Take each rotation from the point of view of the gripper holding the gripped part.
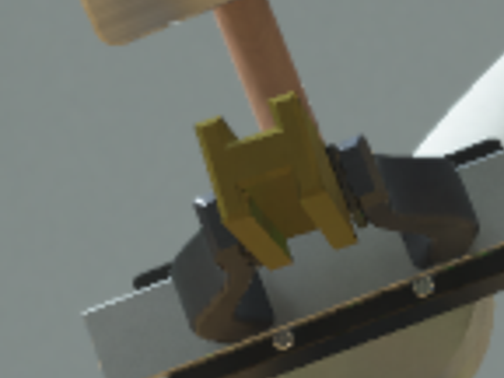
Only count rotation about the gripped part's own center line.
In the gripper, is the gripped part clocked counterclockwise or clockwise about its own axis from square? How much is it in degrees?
4° counterclockwise
